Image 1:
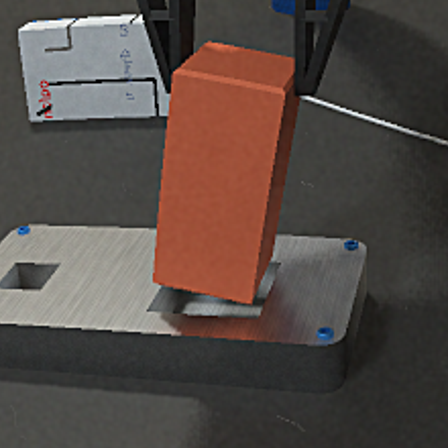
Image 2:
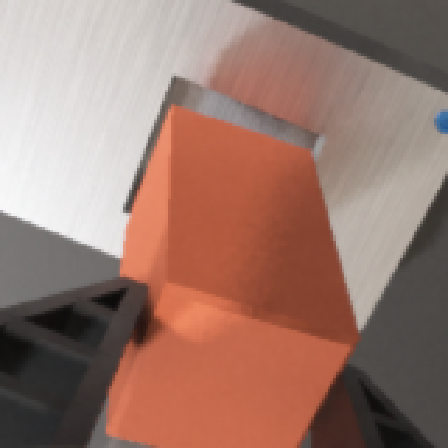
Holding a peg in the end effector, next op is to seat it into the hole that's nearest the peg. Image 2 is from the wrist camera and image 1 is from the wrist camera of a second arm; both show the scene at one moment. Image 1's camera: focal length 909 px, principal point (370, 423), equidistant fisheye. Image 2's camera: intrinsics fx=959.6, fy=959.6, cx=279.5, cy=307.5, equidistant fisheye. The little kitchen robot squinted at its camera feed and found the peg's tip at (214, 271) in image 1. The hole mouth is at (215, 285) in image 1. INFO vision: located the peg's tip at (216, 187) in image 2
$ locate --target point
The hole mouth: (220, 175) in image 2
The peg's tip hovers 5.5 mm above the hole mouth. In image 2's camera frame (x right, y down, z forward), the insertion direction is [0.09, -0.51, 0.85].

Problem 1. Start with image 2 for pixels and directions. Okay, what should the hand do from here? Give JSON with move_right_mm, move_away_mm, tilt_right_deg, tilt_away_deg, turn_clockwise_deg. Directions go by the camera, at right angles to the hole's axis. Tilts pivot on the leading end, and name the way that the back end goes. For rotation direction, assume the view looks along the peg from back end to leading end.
{"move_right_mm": 0.0, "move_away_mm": -0.5, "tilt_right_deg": -10, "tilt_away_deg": 0, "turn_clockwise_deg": 0}
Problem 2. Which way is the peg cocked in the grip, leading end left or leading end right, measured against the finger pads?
left
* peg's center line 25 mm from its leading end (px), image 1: (223, 200)
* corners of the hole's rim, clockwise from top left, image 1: (179, 256), (281, 262), (257, 318), (146, 311)
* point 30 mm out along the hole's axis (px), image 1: (209, 199)
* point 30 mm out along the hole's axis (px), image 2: (198, 237)
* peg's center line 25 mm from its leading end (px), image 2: (219, 247)
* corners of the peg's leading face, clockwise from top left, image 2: (175, 108), (303, 151), (253, 259), (132, 222)
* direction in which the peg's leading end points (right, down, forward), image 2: [-0.09, -0.57, 0.82]
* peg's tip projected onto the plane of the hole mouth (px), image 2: (219, 177)
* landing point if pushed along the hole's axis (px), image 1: (215, 286)
